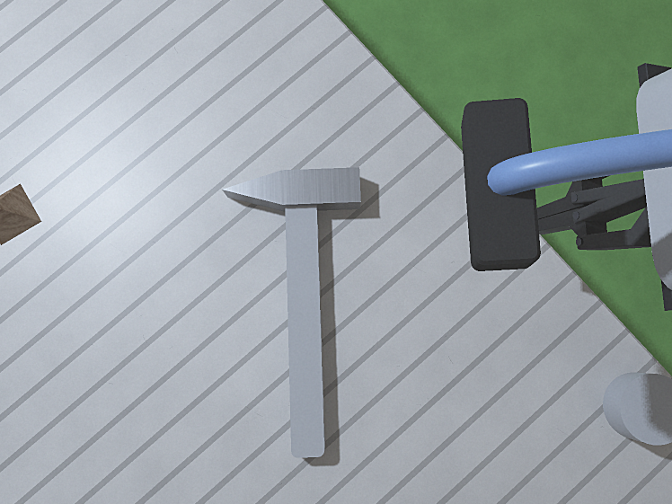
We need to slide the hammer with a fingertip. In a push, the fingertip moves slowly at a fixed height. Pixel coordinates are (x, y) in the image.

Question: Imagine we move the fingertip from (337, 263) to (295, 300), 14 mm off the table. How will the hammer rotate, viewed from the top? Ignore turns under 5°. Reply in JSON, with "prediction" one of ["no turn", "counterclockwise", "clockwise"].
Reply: {"prediction": "clockwise"}
